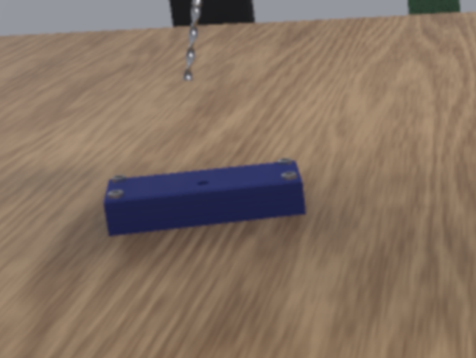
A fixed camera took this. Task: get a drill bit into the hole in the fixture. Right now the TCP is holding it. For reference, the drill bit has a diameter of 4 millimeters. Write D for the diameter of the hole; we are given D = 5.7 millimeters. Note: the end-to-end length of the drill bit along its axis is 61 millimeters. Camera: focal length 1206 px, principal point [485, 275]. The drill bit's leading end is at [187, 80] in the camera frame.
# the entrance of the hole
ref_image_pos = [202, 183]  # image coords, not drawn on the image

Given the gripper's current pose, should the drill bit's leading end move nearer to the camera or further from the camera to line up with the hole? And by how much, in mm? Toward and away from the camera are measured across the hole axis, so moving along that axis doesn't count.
Hard to tell from this view: somewhere between 9 mm nearer and 2 mm further. I'd look again from closer, or from another side.
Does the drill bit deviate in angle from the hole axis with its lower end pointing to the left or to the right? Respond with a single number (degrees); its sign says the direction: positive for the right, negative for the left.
-14
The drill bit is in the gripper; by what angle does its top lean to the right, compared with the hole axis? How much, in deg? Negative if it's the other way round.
14
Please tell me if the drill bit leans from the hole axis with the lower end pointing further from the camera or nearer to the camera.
nearer
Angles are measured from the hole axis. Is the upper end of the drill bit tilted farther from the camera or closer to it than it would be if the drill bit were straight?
farther
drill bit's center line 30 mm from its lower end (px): [195, 14]
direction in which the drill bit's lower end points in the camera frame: [-0.10, 0.99, -0.08]
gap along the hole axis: 47 mm
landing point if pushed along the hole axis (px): [201, 183]
